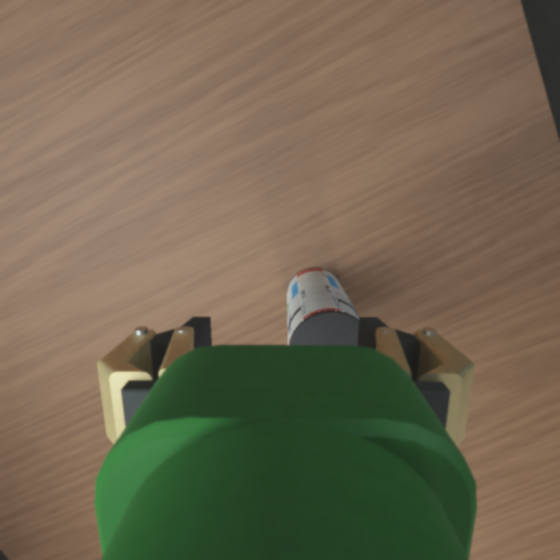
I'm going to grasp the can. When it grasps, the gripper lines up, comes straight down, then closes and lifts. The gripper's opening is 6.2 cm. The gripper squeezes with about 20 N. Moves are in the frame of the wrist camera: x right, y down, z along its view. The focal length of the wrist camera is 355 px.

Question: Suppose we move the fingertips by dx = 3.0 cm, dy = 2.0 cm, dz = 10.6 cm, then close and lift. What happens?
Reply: It's held firmly, and lifts cleanly.

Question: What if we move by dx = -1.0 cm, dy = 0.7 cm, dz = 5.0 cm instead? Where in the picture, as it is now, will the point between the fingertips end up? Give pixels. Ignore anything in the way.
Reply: (266, 339)

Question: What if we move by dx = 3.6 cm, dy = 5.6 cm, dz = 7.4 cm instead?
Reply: (339, 410)
